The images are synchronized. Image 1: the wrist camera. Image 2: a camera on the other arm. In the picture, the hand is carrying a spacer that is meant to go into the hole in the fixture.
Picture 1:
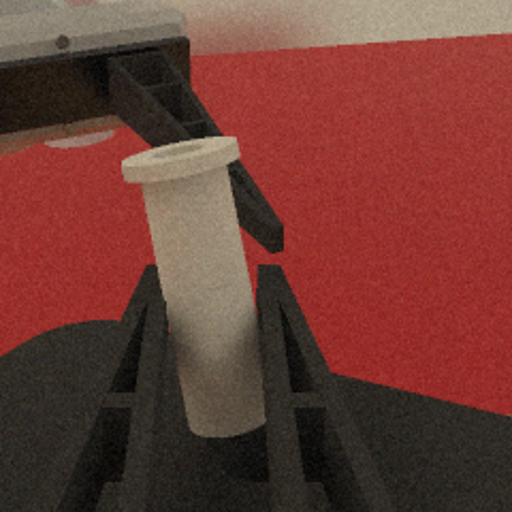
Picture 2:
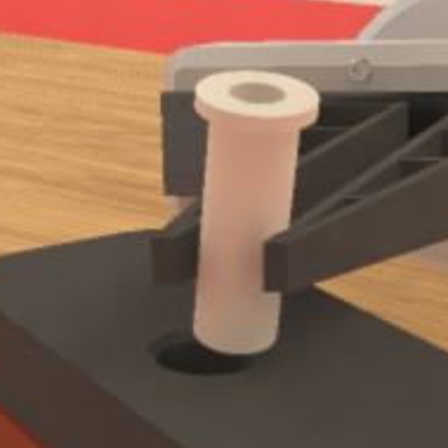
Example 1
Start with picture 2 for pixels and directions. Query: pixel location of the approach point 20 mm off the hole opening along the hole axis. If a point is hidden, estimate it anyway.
[208, 206]
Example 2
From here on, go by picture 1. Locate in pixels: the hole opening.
[268, 440]
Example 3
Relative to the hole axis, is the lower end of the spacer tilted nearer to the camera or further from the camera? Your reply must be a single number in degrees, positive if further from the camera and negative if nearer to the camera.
-7
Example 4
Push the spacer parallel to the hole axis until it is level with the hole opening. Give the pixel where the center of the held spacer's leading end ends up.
[234, 442]
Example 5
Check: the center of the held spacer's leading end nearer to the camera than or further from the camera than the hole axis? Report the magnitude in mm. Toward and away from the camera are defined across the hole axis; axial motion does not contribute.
0 mm
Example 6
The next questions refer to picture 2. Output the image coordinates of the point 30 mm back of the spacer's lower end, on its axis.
[255, 116]
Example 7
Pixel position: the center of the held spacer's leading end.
[234, 331]
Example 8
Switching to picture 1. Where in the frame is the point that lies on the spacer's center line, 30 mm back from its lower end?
[183, 174]
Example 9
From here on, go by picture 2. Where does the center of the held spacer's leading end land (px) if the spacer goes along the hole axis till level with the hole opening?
[234, 357]
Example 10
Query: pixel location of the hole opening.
[205, 351]
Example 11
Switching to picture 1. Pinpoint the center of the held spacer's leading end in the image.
[231, 414]
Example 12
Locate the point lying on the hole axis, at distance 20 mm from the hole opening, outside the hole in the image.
[253, 285]
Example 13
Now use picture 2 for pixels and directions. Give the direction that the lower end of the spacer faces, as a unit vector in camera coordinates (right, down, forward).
[-0.06, 0.87, 0.49]
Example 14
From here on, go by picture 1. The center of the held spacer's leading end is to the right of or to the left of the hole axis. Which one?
Left
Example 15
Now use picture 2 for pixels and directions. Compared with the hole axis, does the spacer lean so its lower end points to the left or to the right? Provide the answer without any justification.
Left
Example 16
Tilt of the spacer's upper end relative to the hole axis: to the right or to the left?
Right
